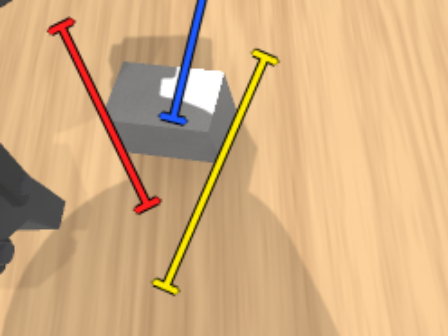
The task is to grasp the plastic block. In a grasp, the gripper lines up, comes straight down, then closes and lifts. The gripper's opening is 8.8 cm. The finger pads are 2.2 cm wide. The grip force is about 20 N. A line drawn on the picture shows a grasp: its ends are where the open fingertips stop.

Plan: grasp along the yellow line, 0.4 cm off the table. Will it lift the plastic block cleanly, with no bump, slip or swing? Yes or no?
Yes
